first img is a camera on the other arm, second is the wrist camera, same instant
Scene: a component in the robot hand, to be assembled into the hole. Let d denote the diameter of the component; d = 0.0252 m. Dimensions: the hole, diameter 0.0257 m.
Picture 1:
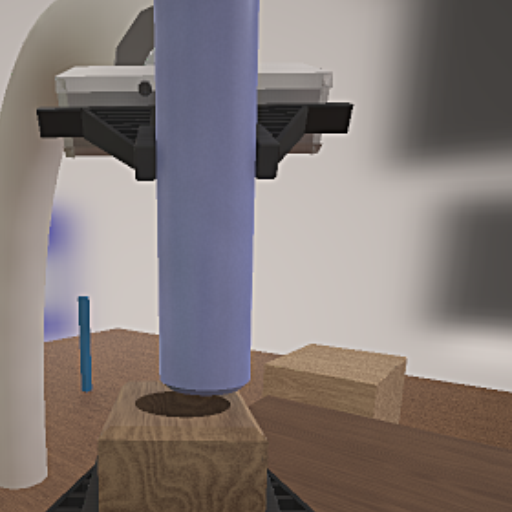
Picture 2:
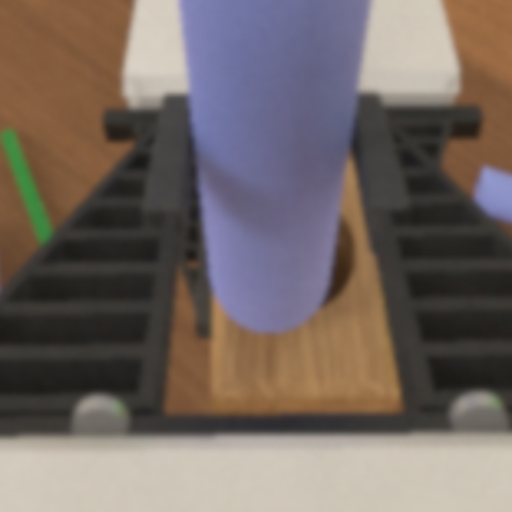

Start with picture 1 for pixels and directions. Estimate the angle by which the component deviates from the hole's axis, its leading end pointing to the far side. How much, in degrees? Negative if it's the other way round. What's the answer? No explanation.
+2
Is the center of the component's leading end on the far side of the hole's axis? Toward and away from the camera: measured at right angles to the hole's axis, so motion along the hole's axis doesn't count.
Yes
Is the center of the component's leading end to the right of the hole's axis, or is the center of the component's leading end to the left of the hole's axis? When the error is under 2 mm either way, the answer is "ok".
Right
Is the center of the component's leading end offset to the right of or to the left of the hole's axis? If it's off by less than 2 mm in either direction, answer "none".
Right
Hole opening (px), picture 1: (182, 402)
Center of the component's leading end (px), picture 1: (204, 384)
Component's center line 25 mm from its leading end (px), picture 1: (204, 295)
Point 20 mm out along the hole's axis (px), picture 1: (183, 329)
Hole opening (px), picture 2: (297, 249)
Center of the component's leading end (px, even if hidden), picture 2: (269, 271)
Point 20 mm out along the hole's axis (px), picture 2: (299, 213)
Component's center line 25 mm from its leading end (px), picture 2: (270, 221)
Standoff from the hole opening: 3.7 mm
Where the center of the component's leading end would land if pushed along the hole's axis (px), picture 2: (269, 277)
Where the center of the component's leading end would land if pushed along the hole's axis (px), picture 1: (204, 397)
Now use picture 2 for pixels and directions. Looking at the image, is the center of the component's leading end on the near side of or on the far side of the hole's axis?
Near side
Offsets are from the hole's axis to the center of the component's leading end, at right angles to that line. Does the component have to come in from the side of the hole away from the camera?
No
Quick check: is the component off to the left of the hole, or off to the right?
It's off to the left.
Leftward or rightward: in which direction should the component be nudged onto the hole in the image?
Rightward
